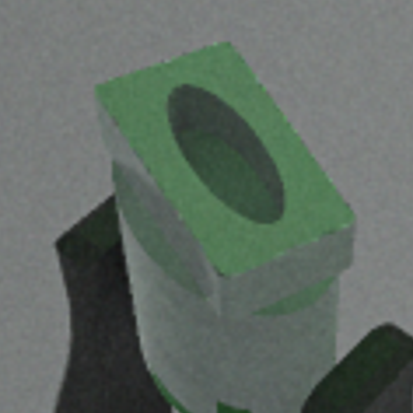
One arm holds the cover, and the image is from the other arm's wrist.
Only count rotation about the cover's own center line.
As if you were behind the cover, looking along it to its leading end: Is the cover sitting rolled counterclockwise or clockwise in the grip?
Counterclockwise
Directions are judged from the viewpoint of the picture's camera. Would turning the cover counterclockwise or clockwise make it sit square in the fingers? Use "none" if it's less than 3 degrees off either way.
Counterclockwise
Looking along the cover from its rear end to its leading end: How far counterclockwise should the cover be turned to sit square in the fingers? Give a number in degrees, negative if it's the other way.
-20
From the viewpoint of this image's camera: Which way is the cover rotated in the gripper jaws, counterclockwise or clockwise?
Clockwise
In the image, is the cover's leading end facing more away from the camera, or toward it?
Toward
